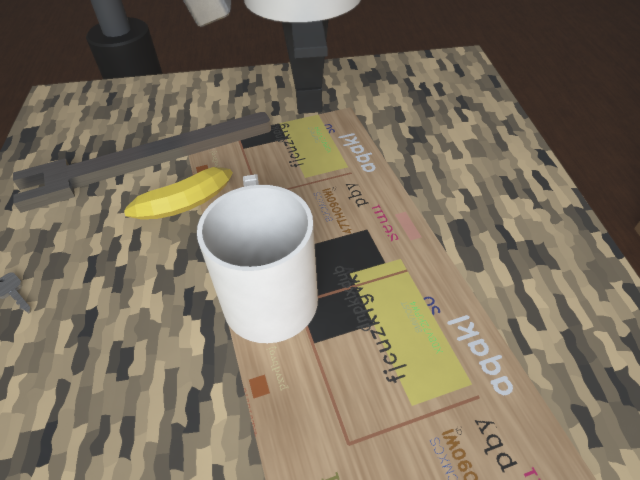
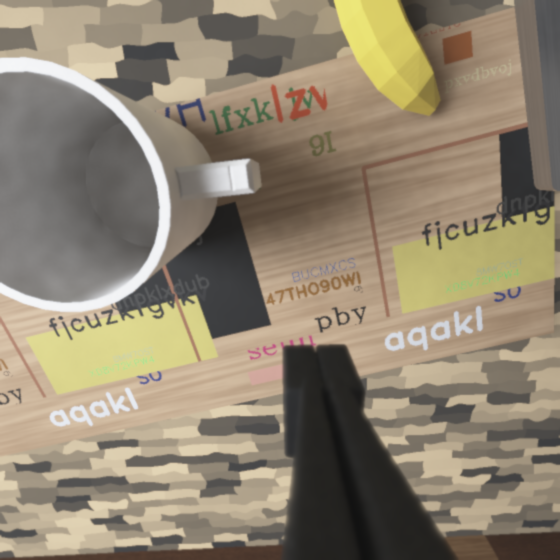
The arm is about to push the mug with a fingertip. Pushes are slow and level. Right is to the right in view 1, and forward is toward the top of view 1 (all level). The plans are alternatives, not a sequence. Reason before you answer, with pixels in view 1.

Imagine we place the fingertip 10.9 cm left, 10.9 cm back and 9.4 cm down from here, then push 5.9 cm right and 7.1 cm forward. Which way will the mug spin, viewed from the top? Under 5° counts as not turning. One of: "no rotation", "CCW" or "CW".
Center of mass: (263, 265)
Path: (172, 295) to (256, 226)
Looking along the push, its line passes 3.8 cm left of the center of mass.
Pushing on the left turns it clockwise.
Answer: CW

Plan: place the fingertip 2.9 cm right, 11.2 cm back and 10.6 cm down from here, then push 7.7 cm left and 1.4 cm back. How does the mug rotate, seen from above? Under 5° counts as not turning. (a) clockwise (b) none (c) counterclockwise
Center of mass: (263, 265)
Path: (350, 304) to (250, 321)
Looking along the push, its line passes 4.0 cm left of the center of mass.
Pushing on the left turns it clockwise.
Answer: a
